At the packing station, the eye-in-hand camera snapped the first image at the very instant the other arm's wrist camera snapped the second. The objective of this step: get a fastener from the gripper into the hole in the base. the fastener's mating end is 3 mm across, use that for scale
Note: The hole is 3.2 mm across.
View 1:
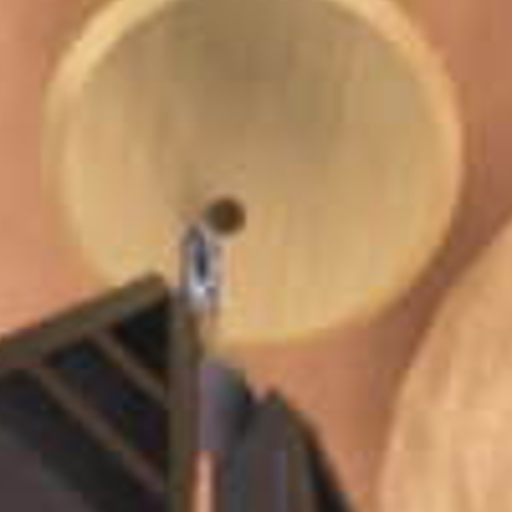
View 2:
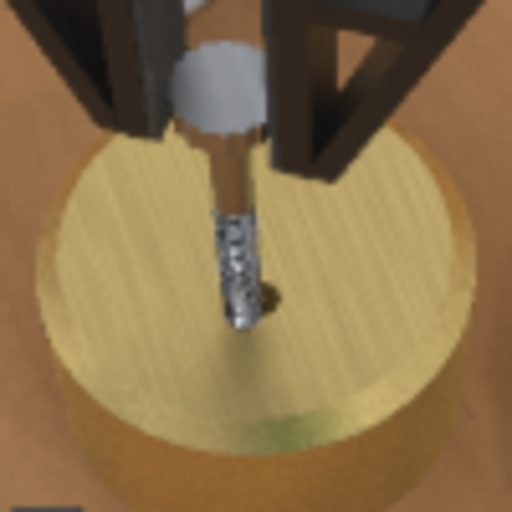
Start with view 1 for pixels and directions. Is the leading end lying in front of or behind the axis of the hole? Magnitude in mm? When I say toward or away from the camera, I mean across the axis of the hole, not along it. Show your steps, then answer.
View 1: leading end at (199, 244), hole at (226, 217)
View 2: leading end at (243, 313), hole at (259, 298)
Let g be the gap along the axis, d the offset away from view 1's camera, and s the offset to the right in view 1
s ≈ -2.1 mm
In view 1 it looks 2.0 mm out along the axis: 0.38 g + 0.93 d + 0.02 s = 2.0
In view 2 it looks -1.0 mm out along the axis: 0.53 g - 0.76 d + 0.39 s = -1.0
Solving: g = 1.8 mm, d = 1.5 mm
Answer: behind, 1.5 mm
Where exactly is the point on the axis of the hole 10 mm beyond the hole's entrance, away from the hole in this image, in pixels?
(228, 269)
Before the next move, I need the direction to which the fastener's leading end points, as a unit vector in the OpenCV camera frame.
[0.00, -0.17, 0.99]
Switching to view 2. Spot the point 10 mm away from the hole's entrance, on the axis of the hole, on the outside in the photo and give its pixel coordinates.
(254, 222)
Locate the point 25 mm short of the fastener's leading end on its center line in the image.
(226, 101)
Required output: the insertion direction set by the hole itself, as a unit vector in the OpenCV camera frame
[0.00, 0.44, 0.90]
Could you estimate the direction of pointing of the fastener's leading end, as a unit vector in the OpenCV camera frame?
[0.00, 0.44, 0.90]
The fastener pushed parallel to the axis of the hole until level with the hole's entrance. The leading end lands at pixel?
(244, 326)
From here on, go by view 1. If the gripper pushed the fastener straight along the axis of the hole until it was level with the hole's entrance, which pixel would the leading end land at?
(199, 235)
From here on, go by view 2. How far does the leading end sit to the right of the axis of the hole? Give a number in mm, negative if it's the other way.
-1.3
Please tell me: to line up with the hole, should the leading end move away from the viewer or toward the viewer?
away
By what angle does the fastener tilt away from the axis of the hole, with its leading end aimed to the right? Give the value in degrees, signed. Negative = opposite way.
0
